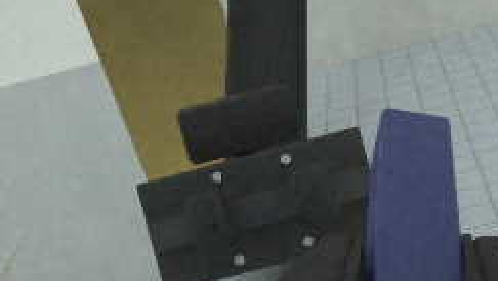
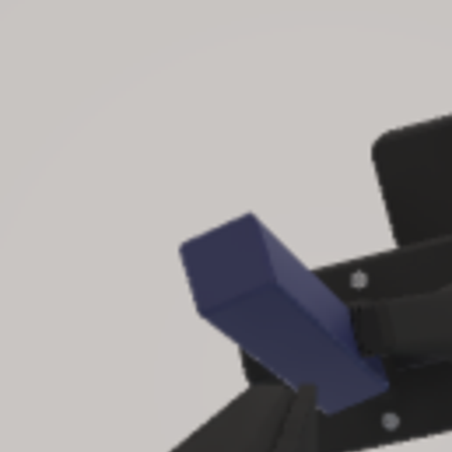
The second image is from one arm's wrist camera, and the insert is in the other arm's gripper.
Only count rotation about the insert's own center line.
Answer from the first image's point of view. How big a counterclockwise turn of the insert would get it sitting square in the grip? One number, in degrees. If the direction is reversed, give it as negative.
11

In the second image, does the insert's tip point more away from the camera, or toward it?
toward

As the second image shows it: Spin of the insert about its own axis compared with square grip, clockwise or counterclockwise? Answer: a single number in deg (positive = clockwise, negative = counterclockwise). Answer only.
-11

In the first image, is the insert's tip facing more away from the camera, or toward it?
away
